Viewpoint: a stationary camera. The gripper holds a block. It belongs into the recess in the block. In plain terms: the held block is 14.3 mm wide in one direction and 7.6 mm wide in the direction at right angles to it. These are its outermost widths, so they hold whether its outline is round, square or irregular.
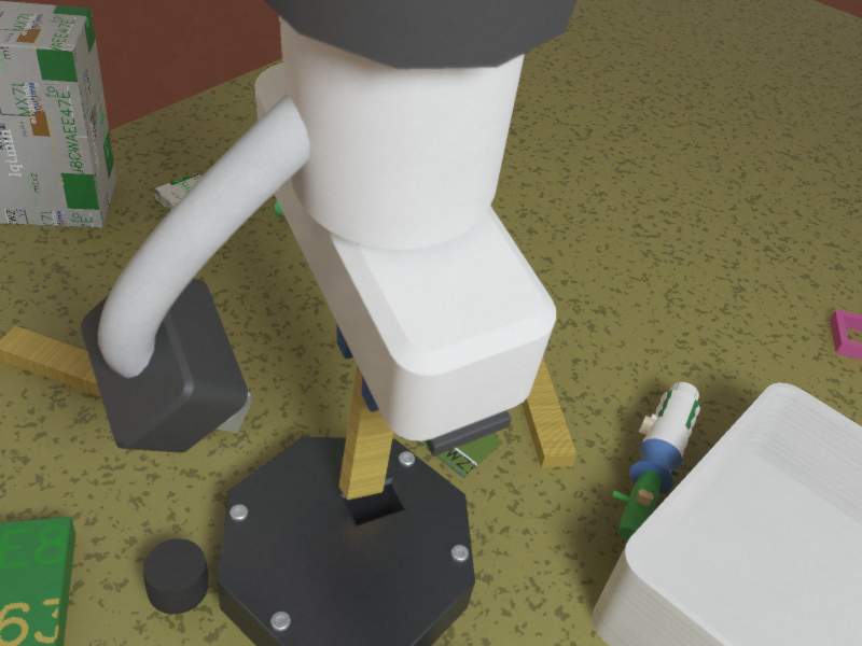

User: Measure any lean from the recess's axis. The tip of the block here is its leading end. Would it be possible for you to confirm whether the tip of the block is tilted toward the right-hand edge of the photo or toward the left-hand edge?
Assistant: It is tilted toward the left-hand edge.
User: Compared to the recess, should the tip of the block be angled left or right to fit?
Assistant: Right.
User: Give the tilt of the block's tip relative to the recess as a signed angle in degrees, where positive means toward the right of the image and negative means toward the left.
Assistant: -2°
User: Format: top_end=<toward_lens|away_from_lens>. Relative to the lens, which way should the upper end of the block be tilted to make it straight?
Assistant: top_end=toward_lens
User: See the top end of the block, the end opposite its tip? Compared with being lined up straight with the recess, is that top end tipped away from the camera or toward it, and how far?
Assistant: Away from the camera, 15 degrees.
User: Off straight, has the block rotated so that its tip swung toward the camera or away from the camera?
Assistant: Toward the camera
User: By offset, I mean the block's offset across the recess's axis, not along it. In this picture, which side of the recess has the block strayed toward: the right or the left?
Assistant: It has strayed toward the left.
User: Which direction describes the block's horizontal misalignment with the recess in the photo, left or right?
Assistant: Left
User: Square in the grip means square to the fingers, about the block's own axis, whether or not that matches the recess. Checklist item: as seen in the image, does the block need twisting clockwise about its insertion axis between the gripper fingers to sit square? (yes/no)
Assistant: No
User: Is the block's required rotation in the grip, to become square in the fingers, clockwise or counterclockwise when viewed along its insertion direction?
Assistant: Counterclockwise
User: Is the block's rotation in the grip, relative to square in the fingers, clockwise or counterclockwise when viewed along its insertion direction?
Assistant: Clockwise
